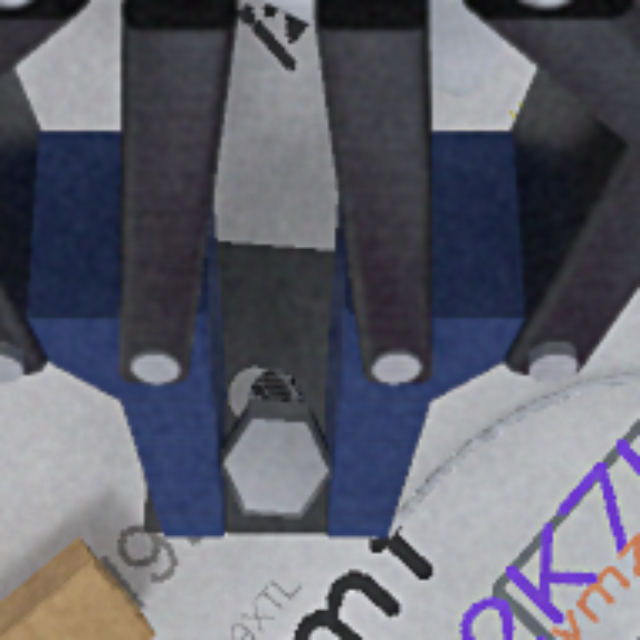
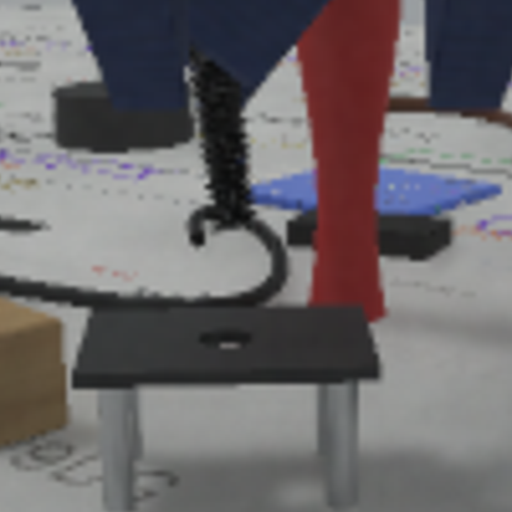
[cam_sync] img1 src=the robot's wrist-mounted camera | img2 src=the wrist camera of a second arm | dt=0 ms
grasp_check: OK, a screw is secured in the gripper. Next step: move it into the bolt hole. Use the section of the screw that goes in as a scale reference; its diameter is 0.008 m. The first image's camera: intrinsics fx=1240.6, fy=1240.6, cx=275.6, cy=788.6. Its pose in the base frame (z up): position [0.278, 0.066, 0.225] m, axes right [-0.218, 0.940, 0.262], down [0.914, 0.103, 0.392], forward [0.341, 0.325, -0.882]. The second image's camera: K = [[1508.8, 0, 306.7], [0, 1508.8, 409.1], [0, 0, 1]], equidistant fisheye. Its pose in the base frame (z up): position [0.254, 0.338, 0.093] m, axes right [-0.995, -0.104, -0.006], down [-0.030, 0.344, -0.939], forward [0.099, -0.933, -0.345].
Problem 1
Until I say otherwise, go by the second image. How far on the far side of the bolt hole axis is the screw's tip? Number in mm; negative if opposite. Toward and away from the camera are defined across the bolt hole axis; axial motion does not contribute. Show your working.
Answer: The second image: tip at (235, 229), bolt hole at (226, 338)
The first image: tip at (276, 395), bolt hole at (254, 395)
Let g be the gap along the axis, d the offset away from the second image's camera, and s the offset to the right in the second image
s ≈ 1.7 mm
In the second image it looks 16.3 mm out along the axis: 0.95 g + 0.3 d = 16.3
In the first image it looks 2.9 mm out along the axis: 0.27 g - 0.9 d - 0.33 s = 2.9
Solving: g = 16.8 mm, d = 1.2 mm
=> 1.2
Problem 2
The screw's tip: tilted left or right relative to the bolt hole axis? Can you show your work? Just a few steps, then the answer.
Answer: Tip at (235, 229)
20 mm back along its center line: (218, 98)
If it were straight, that would be at (232, 97)
The difference has a component of 14.6 px left
At about 6.73 px/mm, that's 14.6 / 6.73 = 2.2 mm
Its tail end leans asin(2.2 / 20) = 6° that way, so its tip points right
=> right
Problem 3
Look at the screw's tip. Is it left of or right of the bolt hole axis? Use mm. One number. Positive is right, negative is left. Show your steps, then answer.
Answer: Tip at (235, 229), bolt hole at (226, 338)
Gap along the axis ≈ 16.7 mm
Pushed straight in, it lands at (237, 335)
Its miss has a component of 11.1 px right
Scale that way ≈ 6.54 px/mm
Offset = 11.1 / 6.54 = 1.7 mm
=> 1.7
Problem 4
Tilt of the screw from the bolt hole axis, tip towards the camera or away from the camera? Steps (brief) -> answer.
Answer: If it were straight, the screw would be seen about 77° from end-on
It's seen about 91° from end-on
Its tail end leans 91 - 77 = 14° away from the camera, so its tip points towards the camera
=> towards
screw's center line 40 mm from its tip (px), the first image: (276, 465)
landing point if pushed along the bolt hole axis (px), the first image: (248, 384)
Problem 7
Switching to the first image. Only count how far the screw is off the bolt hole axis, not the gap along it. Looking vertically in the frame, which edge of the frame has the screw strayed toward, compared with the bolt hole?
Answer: The top edge
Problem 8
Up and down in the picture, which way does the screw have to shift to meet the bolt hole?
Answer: Down
